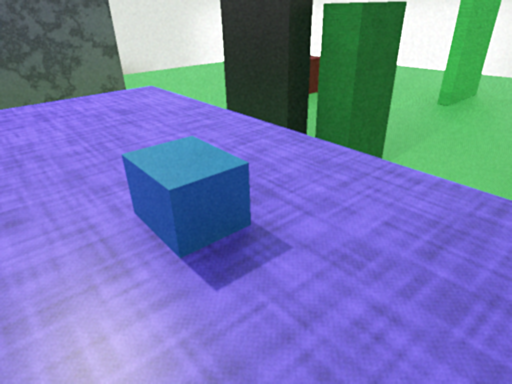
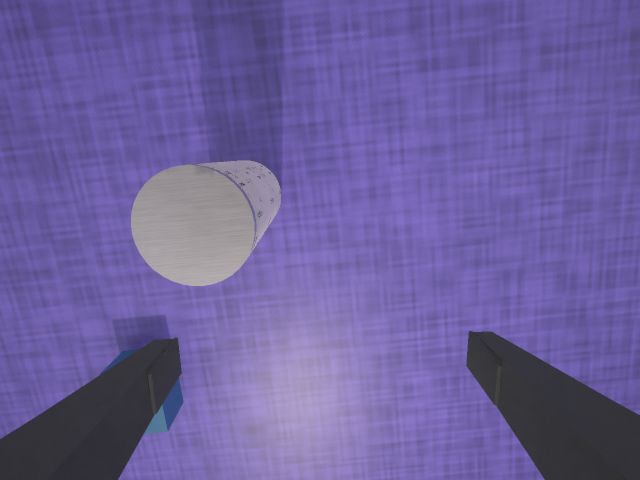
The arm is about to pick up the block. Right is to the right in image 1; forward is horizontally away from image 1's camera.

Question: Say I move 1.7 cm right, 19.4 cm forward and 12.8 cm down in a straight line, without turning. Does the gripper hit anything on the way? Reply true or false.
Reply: false
